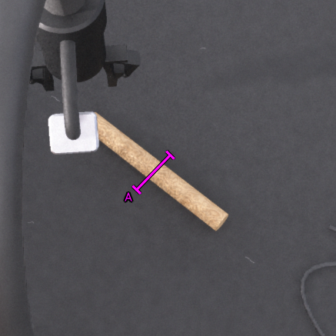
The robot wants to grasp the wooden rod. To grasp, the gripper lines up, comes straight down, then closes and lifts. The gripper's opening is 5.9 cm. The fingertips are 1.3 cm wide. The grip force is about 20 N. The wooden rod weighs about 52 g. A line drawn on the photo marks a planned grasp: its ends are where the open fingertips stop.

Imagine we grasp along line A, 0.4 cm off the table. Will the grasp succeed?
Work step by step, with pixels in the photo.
Open fingertips: [136, 189] and [170, 155]
Way in: clear.
The fingers overlap it by 1.9 cm from their tips.
Width at the pads: 2.3 cm
Once gripped, the pads press on it head-on.
Weight: about 52 g
Center of mass: [154, 170], 0.1 cm horizontally from the middle of where it's gripped
The pads can hold that.
Answer: Yes.
